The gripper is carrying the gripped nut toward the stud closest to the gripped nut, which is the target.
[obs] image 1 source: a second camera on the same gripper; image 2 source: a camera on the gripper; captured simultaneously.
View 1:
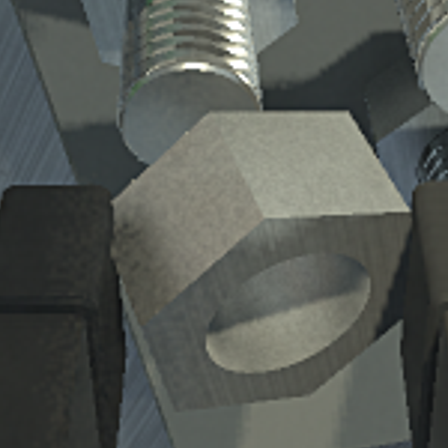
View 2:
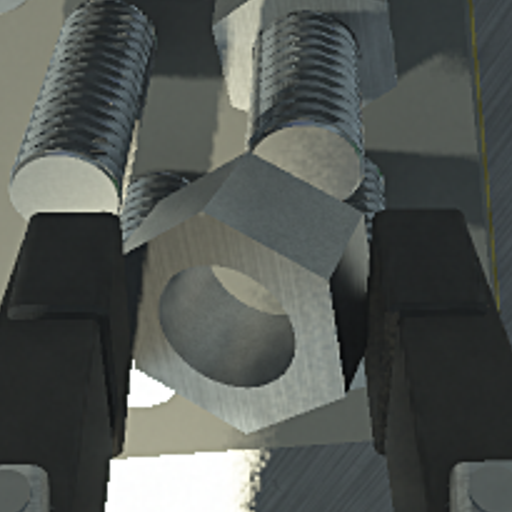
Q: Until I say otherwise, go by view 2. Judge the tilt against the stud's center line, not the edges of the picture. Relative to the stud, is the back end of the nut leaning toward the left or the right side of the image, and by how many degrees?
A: Toward the left side, 18.1 degrees
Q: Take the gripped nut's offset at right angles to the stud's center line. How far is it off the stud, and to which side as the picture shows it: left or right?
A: 4.2 mm to the left
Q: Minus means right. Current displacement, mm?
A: 4.2 mm
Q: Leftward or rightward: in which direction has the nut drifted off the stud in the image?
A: Leftward
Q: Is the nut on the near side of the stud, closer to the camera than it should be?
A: No
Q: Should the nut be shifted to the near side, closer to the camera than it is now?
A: Yes
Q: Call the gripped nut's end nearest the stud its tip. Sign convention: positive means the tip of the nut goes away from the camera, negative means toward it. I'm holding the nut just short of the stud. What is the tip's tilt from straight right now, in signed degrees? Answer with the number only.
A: 8.3
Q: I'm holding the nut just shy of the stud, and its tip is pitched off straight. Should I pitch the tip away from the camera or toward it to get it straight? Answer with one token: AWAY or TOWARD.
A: TOWARD
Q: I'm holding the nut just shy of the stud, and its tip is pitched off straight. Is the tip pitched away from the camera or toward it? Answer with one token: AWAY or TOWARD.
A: AWAY
